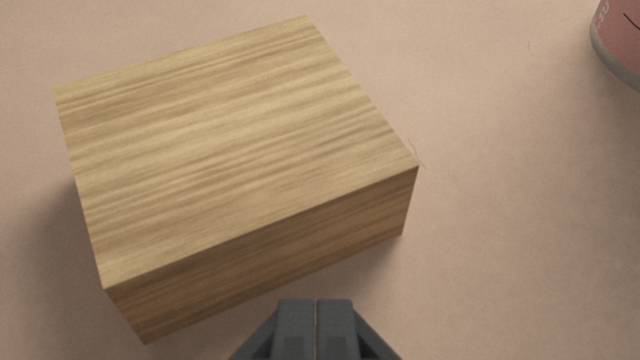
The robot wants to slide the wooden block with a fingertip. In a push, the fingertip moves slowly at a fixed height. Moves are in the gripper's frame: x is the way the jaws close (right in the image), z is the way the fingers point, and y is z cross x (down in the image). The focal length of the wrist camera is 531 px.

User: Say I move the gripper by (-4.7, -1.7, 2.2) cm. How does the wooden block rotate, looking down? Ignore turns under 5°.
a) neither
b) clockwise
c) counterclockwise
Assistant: b

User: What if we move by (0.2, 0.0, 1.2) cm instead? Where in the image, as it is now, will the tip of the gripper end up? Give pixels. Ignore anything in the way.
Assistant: (324, 298)
